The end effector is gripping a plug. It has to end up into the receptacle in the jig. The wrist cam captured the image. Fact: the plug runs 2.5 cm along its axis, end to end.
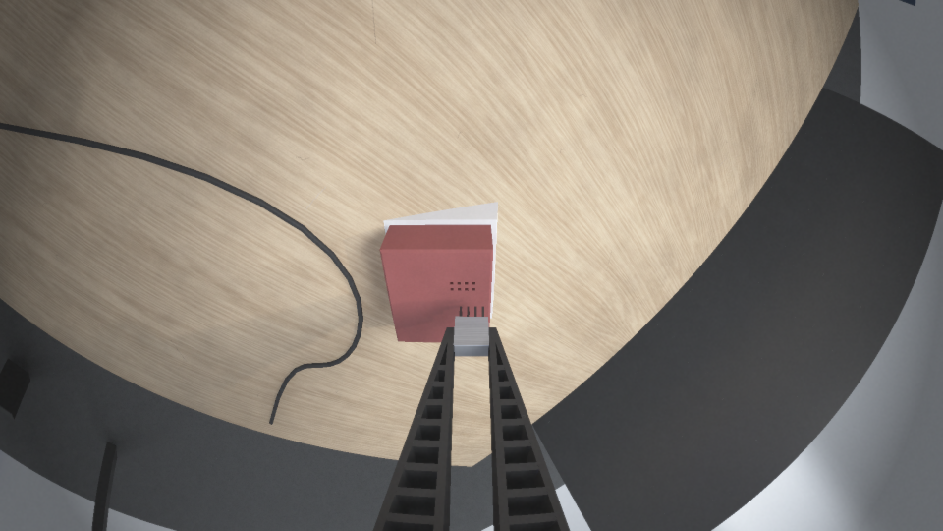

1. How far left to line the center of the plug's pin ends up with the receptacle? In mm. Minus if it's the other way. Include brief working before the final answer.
Leading end at (471, 309), receptacle at (462, 286)
Gap along the axis ≈ 6.8 mm
Pushed straight in, it lands at (471, 300)
Its miss has a component of 9.5 px right
Scale that way ≈ 2.06 px/mm
Offset = 9.5 / 2.06 = 4.6 mm
So: 4.6
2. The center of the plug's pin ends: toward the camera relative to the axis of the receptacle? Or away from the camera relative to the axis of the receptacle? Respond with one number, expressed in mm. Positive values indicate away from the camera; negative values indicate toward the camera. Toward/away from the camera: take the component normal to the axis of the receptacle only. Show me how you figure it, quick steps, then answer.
Leading end at (471, 309), receptacle at (462, 286)
Gap along the axis ≈ 6.8 mm
Pushed straight in, it lands at (471, 300)
Its miss has a component of 13.2 px away from the camera
Scale that way ≈ 1.57 px/mm
Offset = 13.2 / 1.57 = 8.4 mm
So: 8.4
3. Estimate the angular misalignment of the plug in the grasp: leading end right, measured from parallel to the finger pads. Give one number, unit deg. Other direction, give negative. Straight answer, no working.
1
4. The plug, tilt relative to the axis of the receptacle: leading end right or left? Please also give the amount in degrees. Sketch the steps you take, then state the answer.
Leading end at (471, 309)
20 mm back along its center line: (471, 342)
If it were straight, that would be at (471, 340)
The difference has a component of 0.3 px left
At about 2.29 px/mm, that's 0.3 / 2.29 = 0.1 mm
Its back end leans asin(0.1 / 20) = 0° that way
So: 0 degrees
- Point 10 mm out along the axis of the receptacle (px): (462, 300)
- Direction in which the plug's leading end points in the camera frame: [0.01, -0.62, 0.78]
